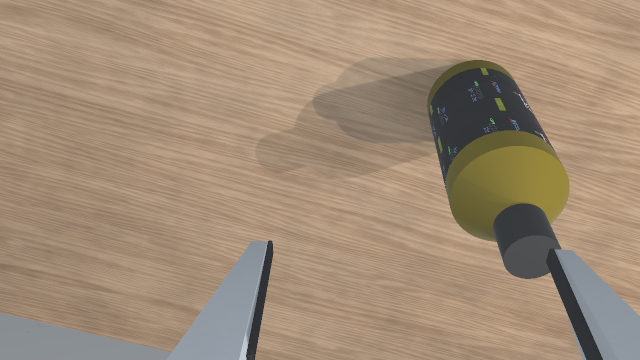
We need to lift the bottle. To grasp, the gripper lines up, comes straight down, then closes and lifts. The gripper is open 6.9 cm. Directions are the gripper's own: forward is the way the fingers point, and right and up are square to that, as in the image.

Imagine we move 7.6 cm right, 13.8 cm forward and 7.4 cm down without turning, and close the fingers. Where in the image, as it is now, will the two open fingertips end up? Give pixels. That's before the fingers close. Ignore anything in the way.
[458, 190] and [594, 193]

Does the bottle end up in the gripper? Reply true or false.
false
